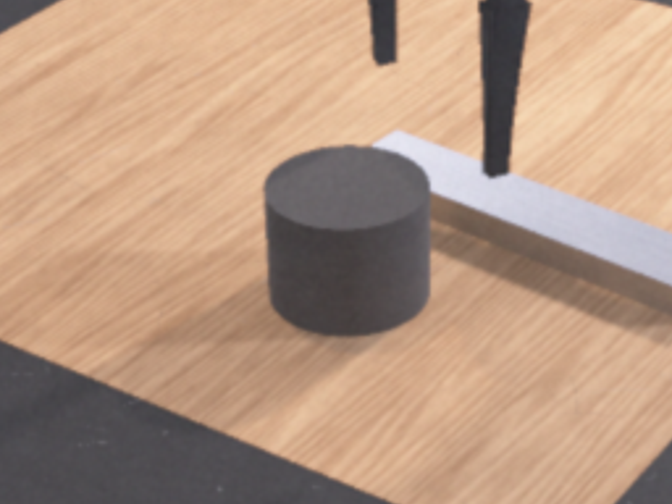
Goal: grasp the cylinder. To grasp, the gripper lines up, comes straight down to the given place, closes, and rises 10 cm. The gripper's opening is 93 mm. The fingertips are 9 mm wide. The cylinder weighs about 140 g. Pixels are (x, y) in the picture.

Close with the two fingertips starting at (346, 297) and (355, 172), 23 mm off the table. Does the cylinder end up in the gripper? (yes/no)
yes
